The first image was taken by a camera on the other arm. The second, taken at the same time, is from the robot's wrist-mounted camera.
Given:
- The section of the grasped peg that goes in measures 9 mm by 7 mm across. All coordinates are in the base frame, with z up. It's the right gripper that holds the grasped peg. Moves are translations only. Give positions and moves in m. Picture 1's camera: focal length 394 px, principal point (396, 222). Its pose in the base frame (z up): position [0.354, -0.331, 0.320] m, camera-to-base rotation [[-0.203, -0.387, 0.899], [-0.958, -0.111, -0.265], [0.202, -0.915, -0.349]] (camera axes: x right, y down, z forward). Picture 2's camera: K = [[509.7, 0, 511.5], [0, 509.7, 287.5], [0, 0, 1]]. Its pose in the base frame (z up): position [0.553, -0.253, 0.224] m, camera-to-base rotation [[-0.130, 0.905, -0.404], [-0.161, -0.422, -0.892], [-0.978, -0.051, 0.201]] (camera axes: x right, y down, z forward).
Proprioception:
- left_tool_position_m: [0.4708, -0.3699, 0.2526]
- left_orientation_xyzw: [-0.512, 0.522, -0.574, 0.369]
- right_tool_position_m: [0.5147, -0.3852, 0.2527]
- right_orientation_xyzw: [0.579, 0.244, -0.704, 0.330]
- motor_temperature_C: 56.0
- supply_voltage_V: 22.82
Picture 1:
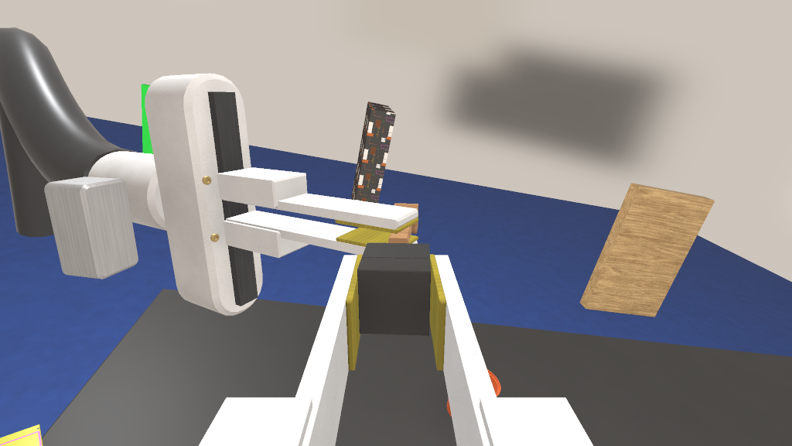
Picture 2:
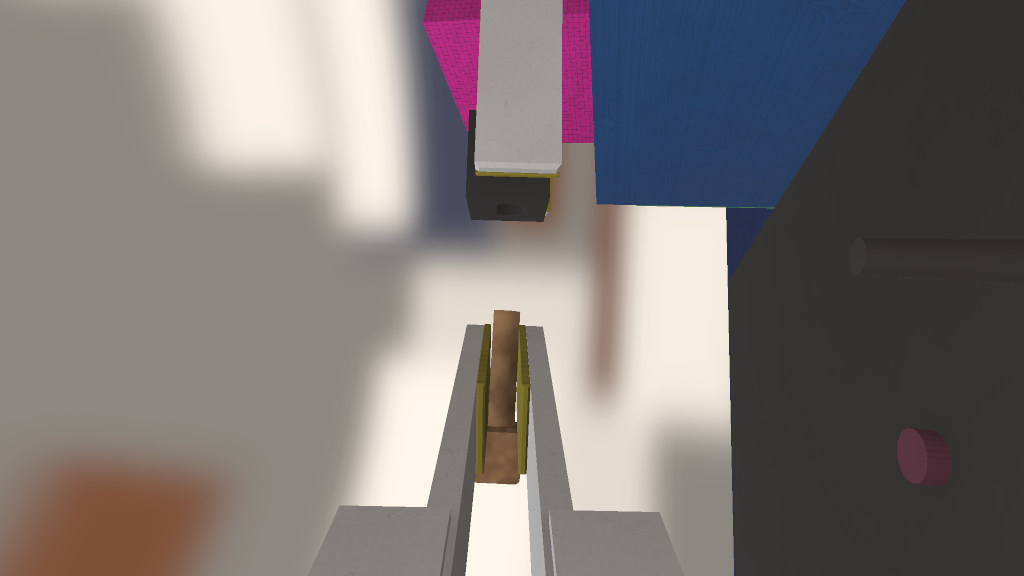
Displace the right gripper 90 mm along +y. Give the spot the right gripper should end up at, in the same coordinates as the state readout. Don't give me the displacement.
[0.5147, -0.2952, 0.2527]
